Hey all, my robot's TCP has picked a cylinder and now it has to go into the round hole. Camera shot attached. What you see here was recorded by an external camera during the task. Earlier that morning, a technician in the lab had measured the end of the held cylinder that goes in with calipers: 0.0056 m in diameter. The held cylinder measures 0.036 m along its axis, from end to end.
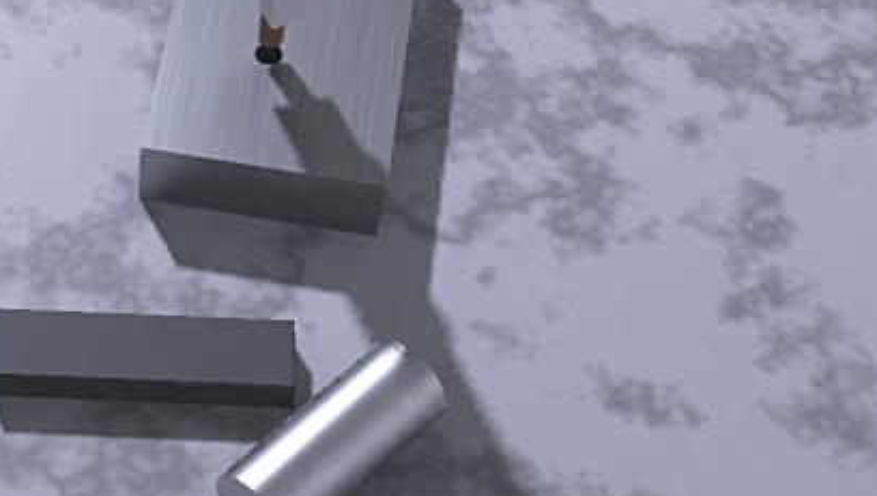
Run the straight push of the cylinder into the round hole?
Yes. It's lined up and straight, so push it straight in.
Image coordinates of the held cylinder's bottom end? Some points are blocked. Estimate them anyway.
(270, 38)
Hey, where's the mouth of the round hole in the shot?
(268, 54)
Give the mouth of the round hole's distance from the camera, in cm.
41.7 cm
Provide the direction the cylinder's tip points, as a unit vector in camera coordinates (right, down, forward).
[-0.01, 0.58, 0.81]
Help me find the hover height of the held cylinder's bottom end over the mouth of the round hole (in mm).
5.2 mm
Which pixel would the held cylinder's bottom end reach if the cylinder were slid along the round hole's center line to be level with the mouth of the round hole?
(268, 54)
